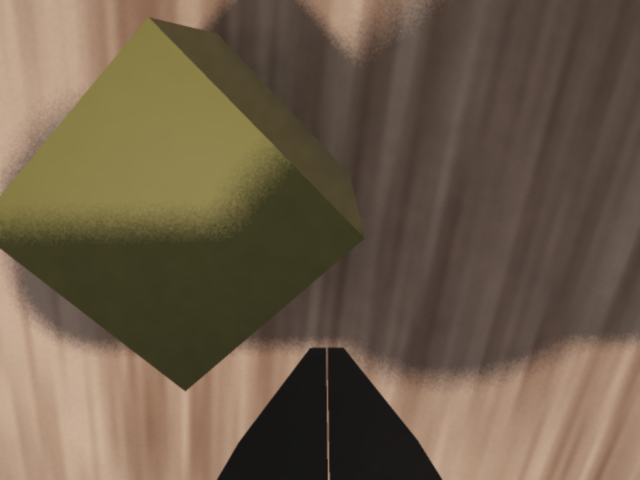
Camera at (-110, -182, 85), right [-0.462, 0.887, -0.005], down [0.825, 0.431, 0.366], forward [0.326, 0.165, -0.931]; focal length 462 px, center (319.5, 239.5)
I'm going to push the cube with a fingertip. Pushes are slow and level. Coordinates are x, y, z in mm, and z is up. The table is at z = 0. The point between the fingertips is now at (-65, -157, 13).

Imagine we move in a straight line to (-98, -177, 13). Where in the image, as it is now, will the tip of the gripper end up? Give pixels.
(313, 145)

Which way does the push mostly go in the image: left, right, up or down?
up

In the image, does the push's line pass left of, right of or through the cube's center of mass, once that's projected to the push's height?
Right of it

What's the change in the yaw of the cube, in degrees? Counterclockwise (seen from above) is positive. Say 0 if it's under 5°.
35

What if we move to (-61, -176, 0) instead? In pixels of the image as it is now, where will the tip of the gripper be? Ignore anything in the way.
(237, 298)

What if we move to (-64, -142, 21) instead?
(401, 417)
